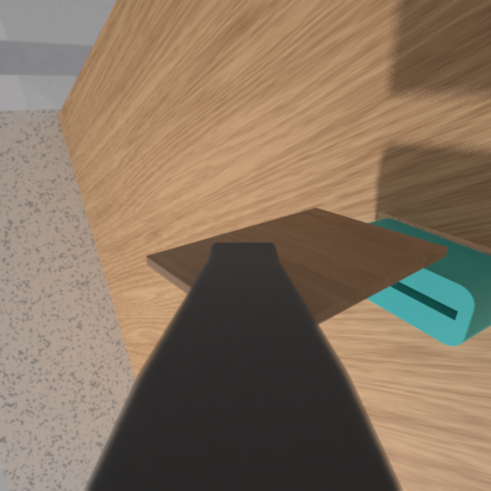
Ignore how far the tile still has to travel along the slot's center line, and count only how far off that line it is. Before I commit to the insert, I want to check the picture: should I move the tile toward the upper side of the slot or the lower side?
Move it toward the lower side in the picture.
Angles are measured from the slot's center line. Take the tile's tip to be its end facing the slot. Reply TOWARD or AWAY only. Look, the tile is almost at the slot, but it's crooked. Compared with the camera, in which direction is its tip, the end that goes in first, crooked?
AWAY
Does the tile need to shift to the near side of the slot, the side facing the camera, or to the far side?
far
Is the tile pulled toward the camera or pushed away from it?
pulled
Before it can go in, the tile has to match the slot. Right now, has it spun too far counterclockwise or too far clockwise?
counterclockwise
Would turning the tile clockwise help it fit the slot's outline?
Yes.
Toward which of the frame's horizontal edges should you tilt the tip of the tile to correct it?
Toward the bottom edge
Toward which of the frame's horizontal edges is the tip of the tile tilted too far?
Toward the top edge
